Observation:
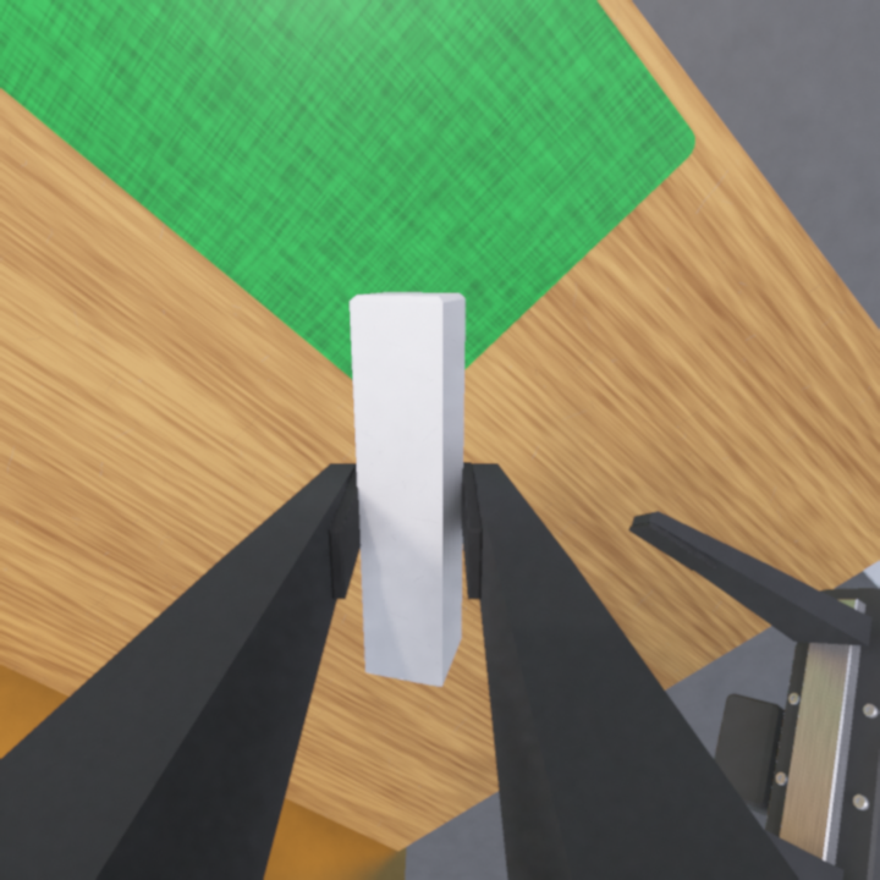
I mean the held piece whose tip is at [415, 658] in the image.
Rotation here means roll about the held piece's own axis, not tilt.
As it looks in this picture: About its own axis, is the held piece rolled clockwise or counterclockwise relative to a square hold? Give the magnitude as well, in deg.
15° clockwise
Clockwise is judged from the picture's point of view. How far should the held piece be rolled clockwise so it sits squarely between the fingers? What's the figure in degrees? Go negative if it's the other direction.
-15
